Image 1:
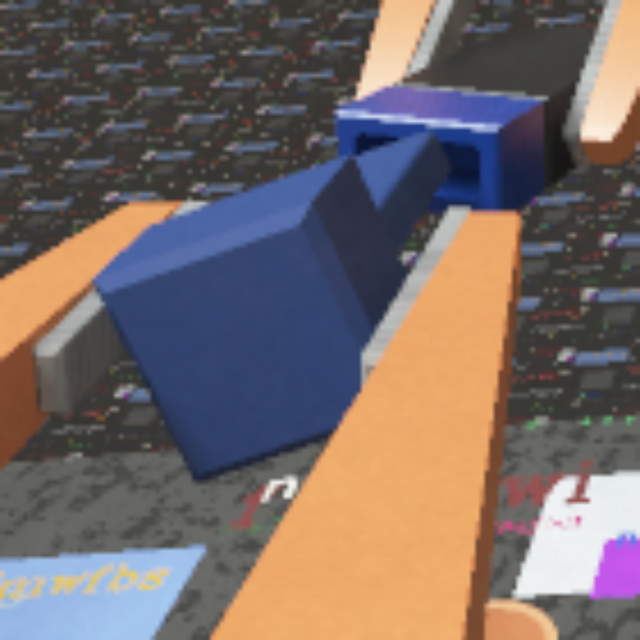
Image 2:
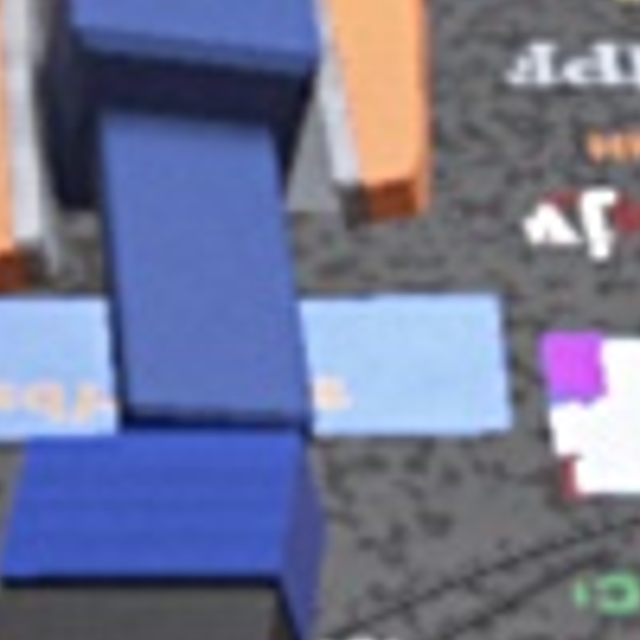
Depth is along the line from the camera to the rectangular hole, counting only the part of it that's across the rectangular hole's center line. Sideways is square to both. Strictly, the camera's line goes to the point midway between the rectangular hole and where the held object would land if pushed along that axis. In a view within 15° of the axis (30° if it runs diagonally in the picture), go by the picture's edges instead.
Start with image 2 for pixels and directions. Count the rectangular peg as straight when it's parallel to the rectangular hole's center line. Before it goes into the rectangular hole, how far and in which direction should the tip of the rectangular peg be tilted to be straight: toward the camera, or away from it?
6° away from the camera
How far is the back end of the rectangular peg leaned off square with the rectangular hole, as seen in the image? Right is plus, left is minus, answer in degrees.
-13°
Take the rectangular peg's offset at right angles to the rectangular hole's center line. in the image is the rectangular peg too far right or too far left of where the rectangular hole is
too far right
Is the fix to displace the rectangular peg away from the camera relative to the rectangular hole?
Yes
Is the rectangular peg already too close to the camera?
Yes
